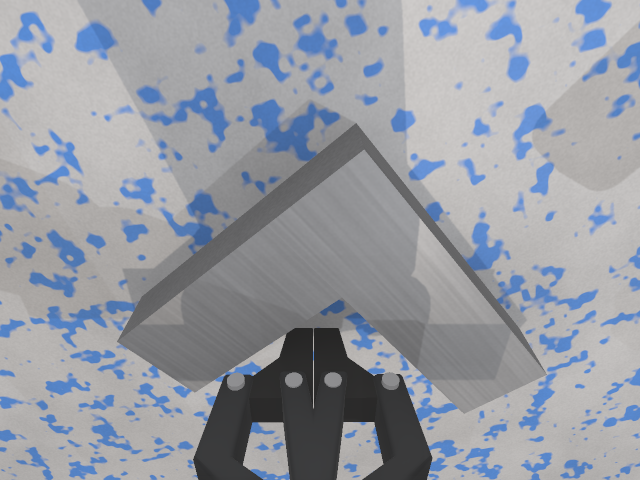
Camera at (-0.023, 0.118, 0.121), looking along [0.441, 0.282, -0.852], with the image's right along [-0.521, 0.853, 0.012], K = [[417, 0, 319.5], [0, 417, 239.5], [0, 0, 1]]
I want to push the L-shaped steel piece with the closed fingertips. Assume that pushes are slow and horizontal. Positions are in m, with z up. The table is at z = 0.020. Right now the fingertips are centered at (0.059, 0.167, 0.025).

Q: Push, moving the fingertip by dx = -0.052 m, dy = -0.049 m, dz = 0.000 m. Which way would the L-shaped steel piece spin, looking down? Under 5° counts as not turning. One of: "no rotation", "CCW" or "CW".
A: CW

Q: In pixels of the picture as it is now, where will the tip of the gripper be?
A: (246, 117)

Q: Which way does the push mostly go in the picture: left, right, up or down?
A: up

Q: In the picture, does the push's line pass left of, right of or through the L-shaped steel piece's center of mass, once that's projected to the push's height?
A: Left of it
